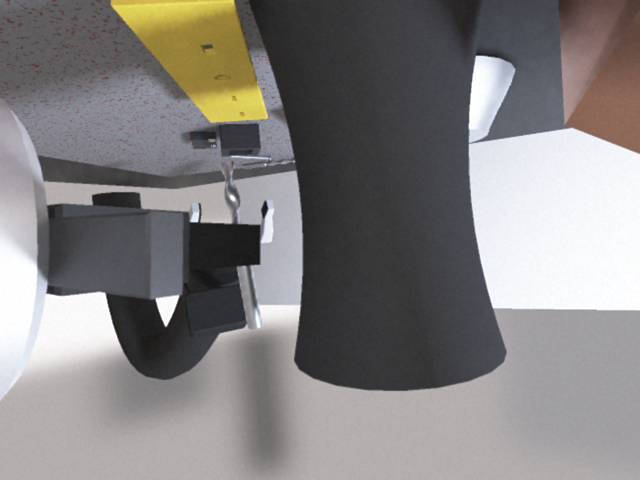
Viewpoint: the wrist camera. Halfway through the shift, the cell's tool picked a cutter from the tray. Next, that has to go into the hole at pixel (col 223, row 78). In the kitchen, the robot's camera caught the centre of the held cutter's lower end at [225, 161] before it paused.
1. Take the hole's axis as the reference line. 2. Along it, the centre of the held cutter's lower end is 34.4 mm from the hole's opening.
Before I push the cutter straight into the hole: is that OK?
Not yet. Tilt the cutter's tail end 5 degrees left and 4 degrees closer to the camera, pivoting on its leading end. Move the cutter 1.6 mm right and 8.8 mm farther from the camera. Then push it straight in.
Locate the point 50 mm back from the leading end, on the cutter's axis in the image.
[249, 292]
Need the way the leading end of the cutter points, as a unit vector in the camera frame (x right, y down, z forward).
[-0.15, -0.98, -0.10]
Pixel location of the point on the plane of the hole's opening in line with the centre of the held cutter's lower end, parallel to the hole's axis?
[217, 69]
